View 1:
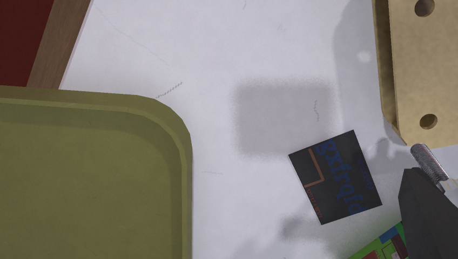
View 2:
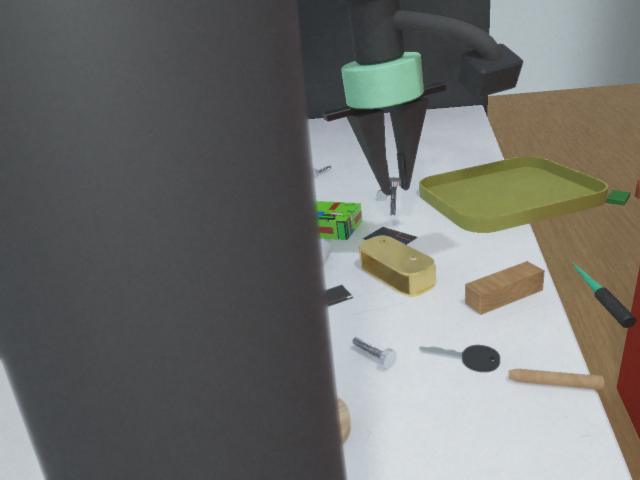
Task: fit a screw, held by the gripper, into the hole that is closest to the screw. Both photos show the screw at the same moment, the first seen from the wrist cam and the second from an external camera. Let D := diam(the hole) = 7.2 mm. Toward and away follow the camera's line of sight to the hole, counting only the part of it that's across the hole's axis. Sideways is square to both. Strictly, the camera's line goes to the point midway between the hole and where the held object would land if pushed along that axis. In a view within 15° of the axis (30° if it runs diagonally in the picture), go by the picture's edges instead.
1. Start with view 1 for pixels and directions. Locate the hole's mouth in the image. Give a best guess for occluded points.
(428, 121)
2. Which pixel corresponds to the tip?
(418, 149)
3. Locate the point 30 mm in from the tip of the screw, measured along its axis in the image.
(450, 197)
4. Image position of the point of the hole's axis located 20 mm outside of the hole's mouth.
(452, 143)
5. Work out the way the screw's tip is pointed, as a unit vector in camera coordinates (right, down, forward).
[0.16, -0.40, 0.90]
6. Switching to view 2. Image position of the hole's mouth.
(381, 241)
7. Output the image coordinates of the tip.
(392, 215)
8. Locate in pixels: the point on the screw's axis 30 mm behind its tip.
(393, 185)
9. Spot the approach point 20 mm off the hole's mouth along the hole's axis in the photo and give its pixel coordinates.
(380, 222)
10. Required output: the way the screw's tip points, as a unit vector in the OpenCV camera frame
[0.03, 0.91, 0.42]
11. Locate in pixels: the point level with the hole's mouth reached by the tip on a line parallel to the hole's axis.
(394, 237)
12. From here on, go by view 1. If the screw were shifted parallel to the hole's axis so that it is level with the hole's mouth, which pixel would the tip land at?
(394, 122)
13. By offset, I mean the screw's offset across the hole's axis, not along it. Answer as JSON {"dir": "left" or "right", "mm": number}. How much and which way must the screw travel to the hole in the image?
{"dir": "right", "mm": 9.7}
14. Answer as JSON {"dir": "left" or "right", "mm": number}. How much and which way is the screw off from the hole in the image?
{"dir": "left", "mm": 9.7}
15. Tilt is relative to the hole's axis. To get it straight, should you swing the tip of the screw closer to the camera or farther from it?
closer
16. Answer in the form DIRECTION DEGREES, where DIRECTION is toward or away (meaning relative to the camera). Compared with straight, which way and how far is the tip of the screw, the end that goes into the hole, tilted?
away 5
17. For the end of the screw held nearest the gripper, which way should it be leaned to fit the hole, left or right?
right
